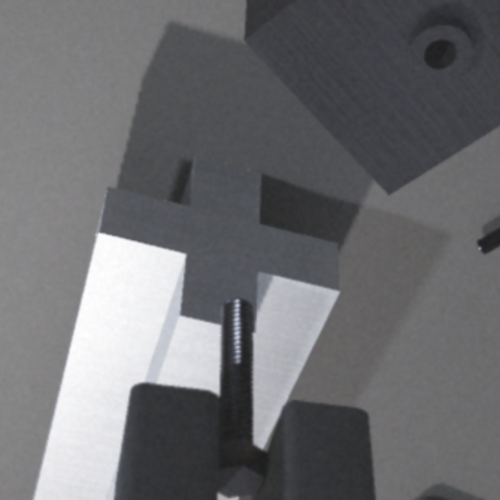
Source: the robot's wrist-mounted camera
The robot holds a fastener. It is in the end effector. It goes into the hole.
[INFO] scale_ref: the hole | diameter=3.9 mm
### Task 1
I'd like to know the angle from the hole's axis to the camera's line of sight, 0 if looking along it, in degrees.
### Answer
32°
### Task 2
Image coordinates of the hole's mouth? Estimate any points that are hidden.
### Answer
[440, 54]
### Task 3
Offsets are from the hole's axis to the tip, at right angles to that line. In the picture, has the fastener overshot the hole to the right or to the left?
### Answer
It has overshot to the left.
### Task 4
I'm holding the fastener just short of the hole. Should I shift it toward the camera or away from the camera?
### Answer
I should shift it away from the camera.
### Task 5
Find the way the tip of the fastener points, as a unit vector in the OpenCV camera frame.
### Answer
[0.01, -0.79, 0.62]
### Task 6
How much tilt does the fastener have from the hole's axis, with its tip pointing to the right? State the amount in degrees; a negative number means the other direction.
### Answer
-1
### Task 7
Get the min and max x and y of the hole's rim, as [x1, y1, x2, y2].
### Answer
[423, 39, 457, 69]
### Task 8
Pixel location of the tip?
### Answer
[237, 308]
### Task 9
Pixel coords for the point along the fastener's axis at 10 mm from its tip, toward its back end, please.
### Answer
[236, 394]
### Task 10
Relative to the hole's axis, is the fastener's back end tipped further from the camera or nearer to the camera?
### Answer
further
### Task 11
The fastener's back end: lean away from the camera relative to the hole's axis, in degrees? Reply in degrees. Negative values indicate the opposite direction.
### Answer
2
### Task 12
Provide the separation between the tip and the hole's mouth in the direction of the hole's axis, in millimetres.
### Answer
43.9 mm
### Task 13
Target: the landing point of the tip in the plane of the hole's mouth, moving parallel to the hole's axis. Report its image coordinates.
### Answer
[250, 46]
